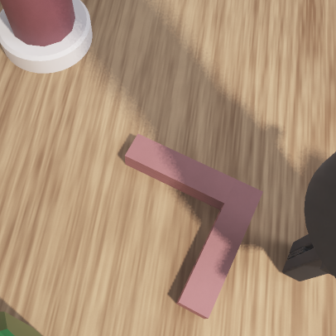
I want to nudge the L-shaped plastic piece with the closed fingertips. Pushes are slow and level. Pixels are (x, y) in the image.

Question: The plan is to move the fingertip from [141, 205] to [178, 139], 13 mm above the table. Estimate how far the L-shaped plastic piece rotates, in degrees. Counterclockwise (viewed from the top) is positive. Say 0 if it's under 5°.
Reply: -35
